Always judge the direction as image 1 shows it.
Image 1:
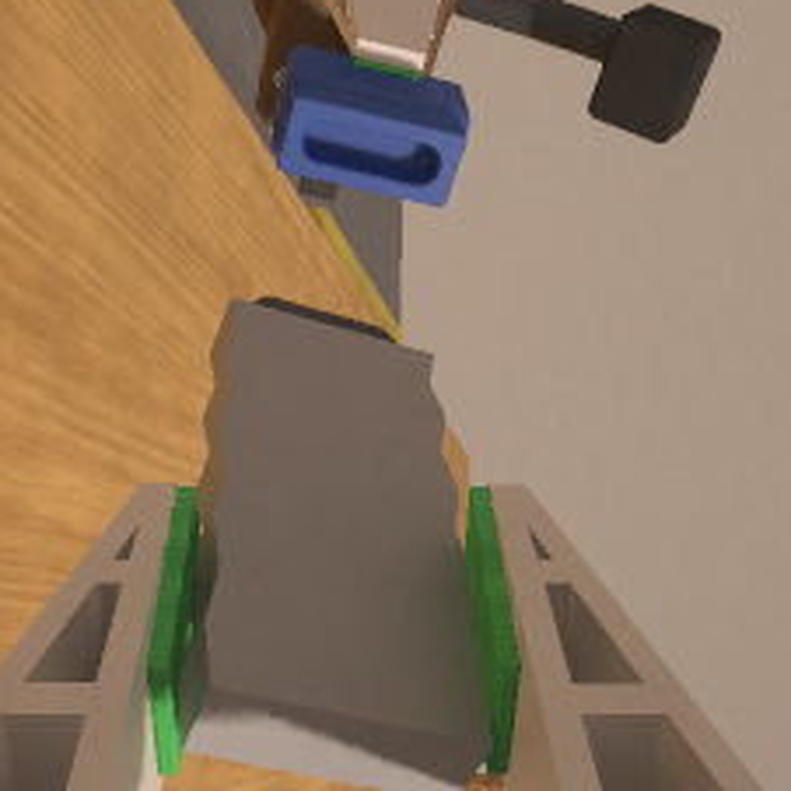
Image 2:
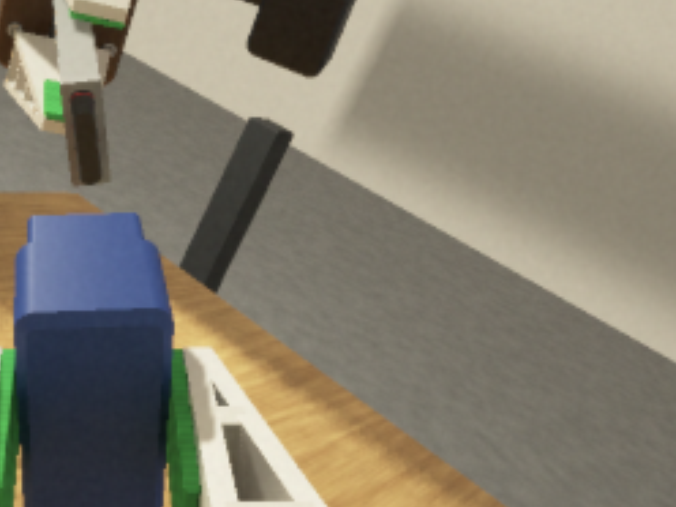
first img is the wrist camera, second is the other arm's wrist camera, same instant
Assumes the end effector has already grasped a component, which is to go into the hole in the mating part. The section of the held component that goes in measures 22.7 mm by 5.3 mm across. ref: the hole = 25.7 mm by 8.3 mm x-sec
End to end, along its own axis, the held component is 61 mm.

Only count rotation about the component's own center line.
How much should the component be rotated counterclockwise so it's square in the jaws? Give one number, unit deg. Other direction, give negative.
+20
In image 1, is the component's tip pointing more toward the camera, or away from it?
Away
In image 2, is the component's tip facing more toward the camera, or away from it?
Toward
